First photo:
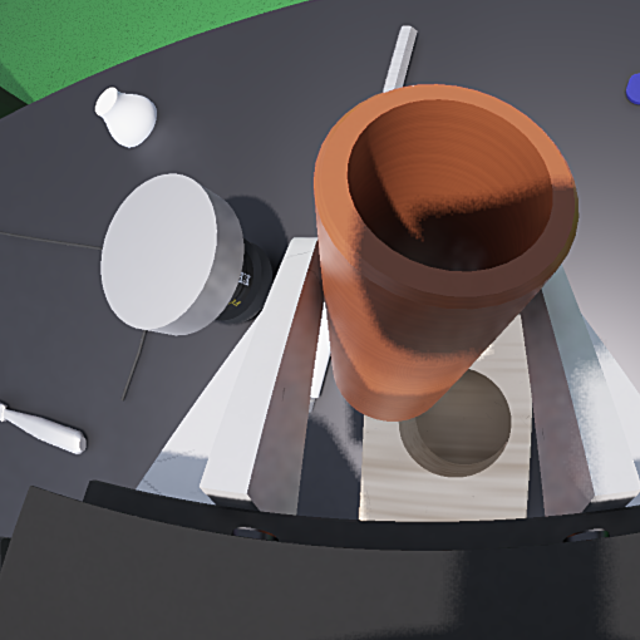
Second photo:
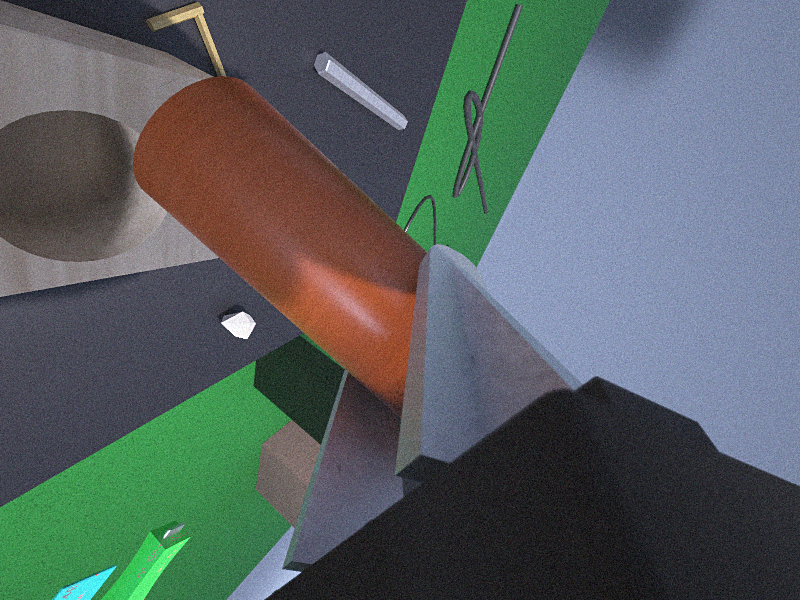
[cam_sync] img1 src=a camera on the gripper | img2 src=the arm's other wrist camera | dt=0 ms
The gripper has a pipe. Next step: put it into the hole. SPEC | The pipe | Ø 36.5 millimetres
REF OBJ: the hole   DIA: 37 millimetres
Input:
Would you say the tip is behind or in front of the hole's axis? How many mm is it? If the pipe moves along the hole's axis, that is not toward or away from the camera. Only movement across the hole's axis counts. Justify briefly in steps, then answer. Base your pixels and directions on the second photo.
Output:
Tip at [206, 145], hole at [90, 193]
Gap along the axis ≈ 12.9 mm
Pushed straight in, it lands at [174, 125]
Its miss has a component of 20.0 px away from the viewer
Scale that way ≈ 4.52 px/mm
Offset = 20.0 / 4.52 = 4.4 mm
Final answer: Behind, 4.4 mm
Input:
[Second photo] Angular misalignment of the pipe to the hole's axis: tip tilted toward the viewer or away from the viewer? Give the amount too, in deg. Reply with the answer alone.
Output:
Toward, 22°
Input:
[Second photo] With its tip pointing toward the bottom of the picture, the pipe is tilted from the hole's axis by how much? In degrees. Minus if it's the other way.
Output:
-7
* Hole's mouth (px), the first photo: [454, 422]
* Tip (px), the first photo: [391, 363]
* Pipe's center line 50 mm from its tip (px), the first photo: [410, 306]
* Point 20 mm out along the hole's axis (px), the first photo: [443, 429]
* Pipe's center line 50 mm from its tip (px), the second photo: [355, 281]
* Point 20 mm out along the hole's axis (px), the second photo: [138, 232]
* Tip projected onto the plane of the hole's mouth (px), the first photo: [401, 364]
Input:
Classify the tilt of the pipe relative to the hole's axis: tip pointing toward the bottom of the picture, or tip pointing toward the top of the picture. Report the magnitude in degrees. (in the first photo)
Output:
Down, 13°
